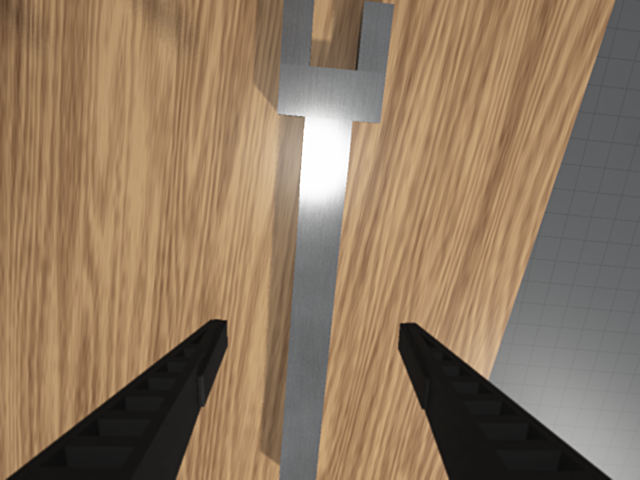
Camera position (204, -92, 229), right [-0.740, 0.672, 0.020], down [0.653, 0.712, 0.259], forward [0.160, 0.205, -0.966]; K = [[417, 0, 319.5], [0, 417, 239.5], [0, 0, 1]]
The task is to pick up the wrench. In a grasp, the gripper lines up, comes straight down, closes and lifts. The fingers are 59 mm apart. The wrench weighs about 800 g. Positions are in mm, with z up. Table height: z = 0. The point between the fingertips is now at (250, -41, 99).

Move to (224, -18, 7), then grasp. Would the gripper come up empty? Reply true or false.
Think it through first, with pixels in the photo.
Open fingertips: (321, 252) and (426, 254)
Their height above the table: 7 mm
Way in: a finger hits the wrench at (319, 264).
Answer: true

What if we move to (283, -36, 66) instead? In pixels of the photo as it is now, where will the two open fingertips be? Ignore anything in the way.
(196, 350) and (332, 352)

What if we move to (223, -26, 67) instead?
(315, 279) and (456, 282)

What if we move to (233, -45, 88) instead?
(259, 280) and (422, 284)

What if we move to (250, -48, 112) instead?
(203, 337) and (392, 340)
